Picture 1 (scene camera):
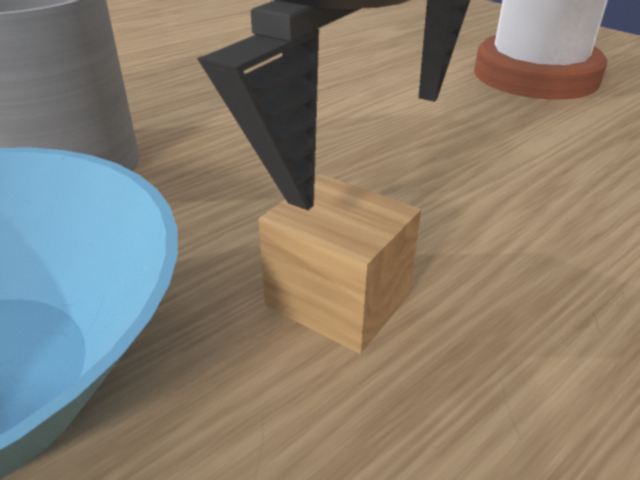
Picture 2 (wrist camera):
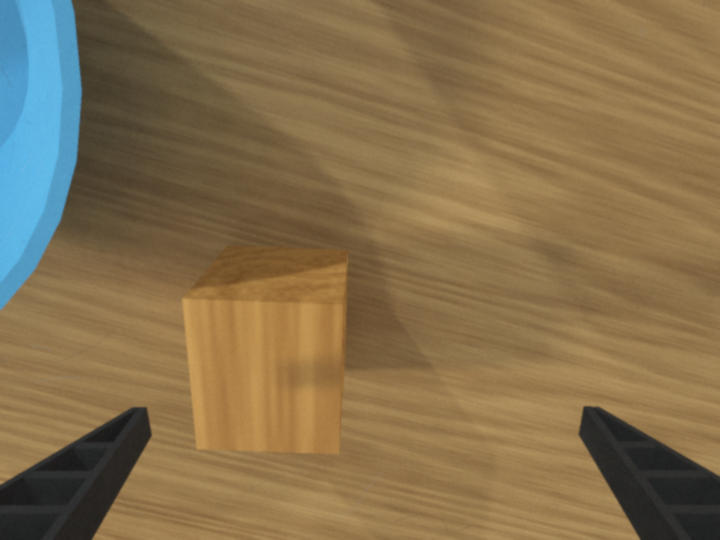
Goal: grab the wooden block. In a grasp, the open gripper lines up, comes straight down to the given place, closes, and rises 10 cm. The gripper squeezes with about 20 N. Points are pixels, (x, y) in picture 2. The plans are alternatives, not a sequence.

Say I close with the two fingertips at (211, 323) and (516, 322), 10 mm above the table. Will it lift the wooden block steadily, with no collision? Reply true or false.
true

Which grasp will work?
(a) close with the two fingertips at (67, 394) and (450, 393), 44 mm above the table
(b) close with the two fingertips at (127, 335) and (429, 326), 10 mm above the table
(b)

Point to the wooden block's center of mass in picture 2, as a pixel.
(278, 341)

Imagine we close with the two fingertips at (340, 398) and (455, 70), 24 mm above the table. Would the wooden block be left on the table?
Yes.

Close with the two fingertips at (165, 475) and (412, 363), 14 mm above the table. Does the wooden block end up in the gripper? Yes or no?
No

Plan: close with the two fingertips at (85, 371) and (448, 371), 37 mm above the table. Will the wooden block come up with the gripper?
Yes

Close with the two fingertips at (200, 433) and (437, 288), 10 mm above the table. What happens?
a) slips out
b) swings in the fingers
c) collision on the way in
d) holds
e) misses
a

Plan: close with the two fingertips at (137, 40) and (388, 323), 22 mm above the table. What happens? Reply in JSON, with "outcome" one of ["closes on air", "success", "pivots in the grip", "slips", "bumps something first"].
{"outcome": "bumps something first"}
